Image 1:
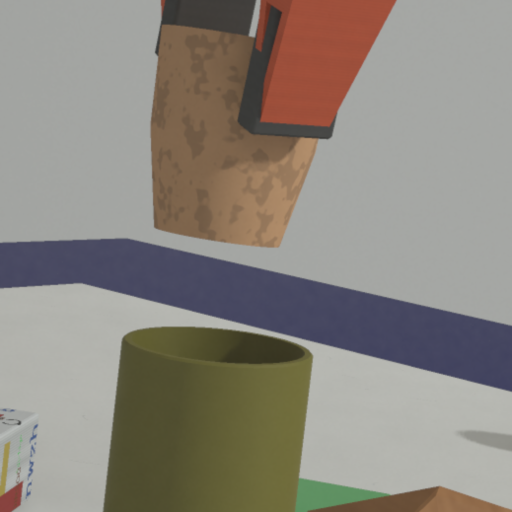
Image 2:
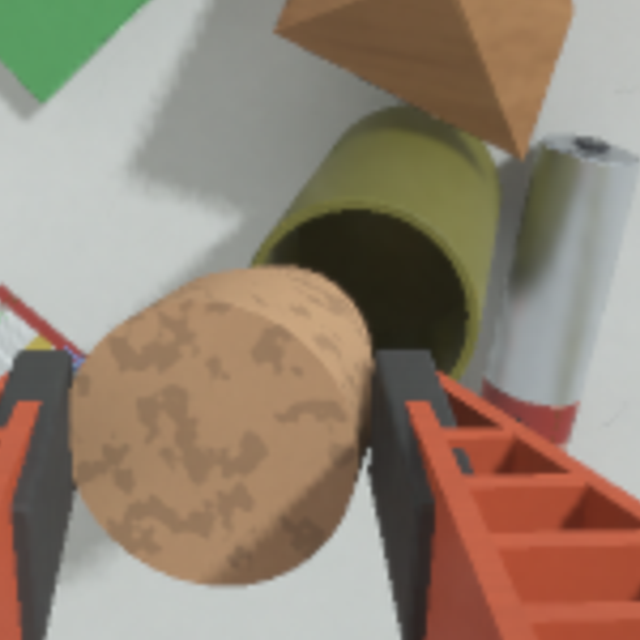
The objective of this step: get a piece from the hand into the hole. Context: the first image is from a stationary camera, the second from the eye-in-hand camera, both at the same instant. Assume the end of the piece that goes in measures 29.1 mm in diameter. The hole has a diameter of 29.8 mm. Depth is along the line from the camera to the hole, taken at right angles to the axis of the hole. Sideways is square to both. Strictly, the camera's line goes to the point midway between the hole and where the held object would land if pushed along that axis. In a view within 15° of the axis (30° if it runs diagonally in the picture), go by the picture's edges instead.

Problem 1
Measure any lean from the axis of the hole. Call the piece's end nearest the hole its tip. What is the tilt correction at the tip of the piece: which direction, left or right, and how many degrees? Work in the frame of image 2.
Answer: Left, 3°
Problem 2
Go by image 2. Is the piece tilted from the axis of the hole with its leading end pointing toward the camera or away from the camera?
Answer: Away
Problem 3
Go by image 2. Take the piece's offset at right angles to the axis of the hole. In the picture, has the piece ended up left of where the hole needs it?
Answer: Yes
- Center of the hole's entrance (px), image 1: [218, 344]
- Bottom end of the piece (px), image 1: [217, 236]
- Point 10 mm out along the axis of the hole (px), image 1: [225, 288]
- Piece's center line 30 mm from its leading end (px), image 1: [245, 68]
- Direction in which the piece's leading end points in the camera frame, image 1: [-0.16, 0.99, -0.01]
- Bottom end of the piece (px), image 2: [283, 352]
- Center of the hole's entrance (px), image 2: [358, 315]
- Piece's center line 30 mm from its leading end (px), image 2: [220, 432]
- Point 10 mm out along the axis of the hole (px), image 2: [348, 340]
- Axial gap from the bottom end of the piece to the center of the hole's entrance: 17.8 mm
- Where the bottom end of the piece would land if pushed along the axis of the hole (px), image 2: [308, 306]
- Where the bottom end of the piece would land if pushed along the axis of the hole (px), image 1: [205, 336]
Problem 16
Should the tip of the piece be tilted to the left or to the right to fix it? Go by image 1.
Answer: The tip should be tilted to the right.
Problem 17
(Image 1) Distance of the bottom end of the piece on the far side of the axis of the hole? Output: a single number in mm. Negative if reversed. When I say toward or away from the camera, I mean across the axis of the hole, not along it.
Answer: 6.6
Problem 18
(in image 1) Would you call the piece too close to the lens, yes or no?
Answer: No
